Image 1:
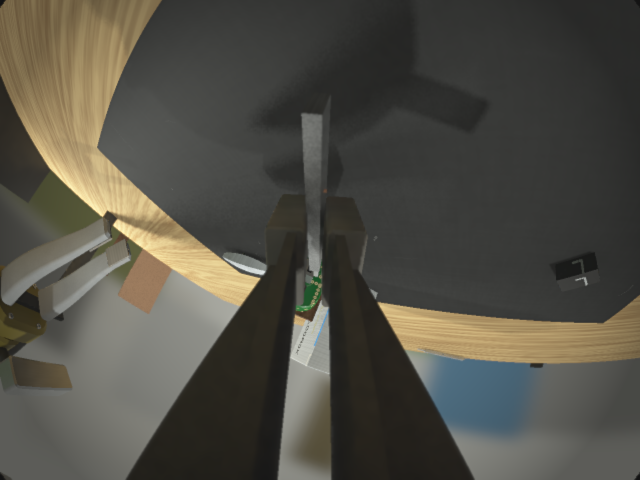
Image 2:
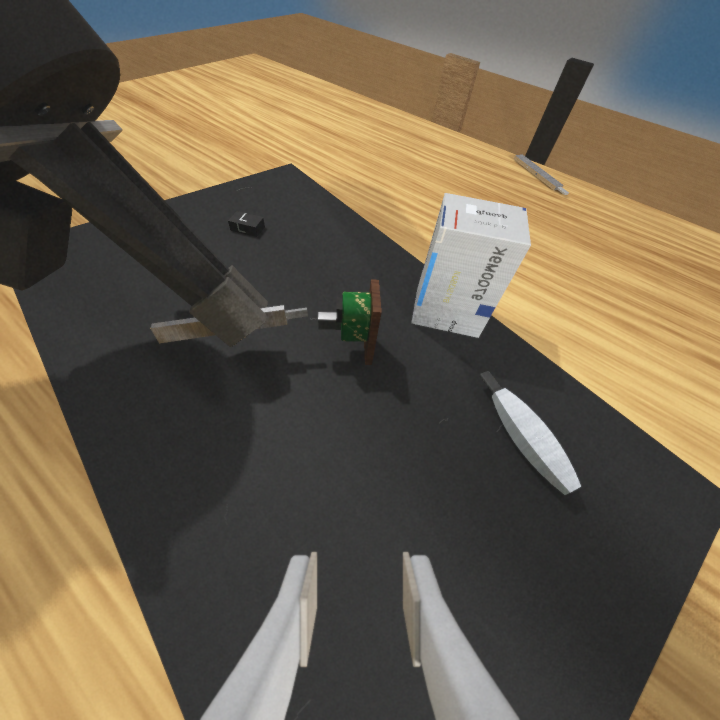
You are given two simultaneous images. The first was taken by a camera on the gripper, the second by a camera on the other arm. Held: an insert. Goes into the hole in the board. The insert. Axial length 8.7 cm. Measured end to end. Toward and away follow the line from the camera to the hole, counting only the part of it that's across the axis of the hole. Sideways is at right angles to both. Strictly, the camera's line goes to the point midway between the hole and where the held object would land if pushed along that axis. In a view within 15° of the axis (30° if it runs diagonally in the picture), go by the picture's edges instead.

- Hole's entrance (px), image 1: (310, 267)
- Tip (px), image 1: (316, 271)
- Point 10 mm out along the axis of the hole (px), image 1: (313, 261)
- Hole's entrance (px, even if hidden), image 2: (318, 320)
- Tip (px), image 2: (307, 312)
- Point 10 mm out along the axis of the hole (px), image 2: (301, 320)
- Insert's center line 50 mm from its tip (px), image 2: (222, 324)
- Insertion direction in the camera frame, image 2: [1.00, 0.02, 0.08]
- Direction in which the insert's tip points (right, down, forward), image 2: [0.98, -0.16, 0.12]
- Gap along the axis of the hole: 6.7 mm
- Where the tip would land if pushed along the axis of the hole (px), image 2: (318, 312)
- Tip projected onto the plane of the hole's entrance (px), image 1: (315, 275)
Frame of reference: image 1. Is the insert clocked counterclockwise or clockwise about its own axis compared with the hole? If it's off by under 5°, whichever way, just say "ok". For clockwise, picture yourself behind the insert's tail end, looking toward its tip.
Counterclockwise
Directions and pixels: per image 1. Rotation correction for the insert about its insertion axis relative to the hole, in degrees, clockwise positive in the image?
+9.9
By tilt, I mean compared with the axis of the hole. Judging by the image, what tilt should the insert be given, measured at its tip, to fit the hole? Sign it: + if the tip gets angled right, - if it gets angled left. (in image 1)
-9.7°
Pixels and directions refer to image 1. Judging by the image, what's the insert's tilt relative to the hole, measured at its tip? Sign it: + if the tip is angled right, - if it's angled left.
9.7°
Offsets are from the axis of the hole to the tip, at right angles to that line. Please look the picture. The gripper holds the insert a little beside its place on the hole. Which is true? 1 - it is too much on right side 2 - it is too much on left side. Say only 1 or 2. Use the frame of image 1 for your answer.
1
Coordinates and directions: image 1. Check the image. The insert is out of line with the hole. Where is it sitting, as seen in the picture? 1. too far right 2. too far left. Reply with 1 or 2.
1
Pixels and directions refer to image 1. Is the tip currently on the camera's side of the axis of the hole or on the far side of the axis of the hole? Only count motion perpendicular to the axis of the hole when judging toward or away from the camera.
Camera's side
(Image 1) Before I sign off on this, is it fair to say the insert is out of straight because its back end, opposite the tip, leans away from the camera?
Yes
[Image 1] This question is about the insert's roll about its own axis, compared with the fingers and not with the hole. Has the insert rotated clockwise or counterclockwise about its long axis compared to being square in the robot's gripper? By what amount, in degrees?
Clockwise, 8.8°
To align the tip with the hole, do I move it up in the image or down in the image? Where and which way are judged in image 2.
Down
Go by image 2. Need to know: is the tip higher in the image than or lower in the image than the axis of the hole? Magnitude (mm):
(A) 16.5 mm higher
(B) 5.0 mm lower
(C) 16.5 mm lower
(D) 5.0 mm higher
D
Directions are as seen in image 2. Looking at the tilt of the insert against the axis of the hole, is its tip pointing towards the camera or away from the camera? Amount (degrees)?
Away, 3.7°
